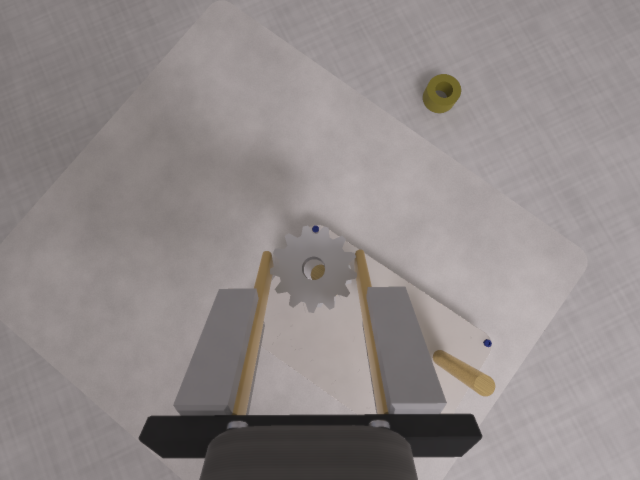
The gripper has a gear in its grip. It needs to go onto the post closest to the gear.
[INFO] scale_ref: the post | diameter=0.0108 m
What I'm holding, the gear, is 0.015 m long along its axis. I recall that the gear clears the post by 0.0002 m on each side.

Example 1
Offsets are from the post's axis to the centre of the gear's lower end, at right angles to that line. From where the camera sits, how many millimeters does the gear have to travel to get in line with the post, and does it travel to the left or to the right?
3.3 mm, to the right
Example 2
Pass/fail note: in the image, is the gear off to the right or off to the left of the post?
Off to the left
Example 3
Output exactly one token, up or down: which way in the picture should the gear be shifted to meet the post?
down
